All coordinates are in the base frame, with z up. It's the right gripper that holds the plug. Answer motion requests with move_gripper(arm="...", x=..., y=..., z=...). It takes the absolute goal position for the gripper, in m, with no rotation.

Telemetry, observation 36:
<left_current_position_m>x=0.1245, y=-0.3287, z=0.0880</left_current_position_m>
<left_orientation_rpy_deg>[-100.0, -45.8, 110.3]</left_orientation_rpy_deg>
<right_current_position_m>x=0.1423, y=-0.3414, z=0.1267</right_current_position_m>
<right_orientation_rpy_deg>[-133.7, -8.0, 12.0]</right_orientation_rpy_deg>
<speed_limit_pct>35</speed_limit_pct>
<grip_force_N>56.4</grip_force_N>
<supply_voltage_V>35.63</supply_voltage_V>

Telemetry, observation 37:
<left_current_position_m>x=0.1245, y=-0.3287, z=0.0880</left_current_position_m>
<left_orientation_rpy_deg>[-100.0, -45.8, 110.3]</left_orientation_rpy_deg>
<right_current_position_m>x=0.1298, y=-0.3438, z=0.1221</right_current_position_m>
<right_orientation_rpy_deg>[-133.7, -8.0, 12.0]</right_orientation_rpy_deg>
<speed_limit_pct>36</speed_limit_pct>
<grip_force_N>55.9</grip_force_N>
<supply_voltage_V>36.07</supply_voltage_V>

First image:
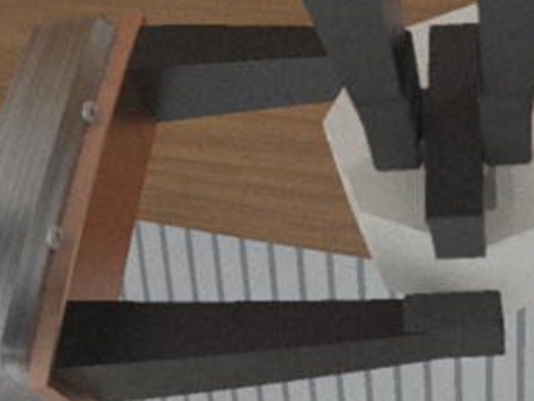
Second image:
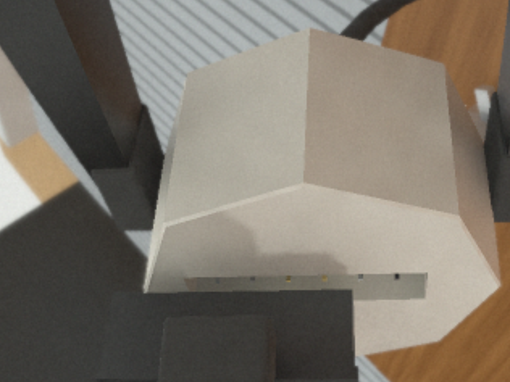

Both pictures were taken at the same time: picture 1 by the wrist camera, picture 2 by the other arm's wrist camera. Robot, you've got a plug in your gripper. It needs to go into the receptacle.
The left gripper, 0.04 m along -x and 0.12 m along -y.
move_gripper(arm="left", x=0.0845, y=-0.4487, z=0.0880)
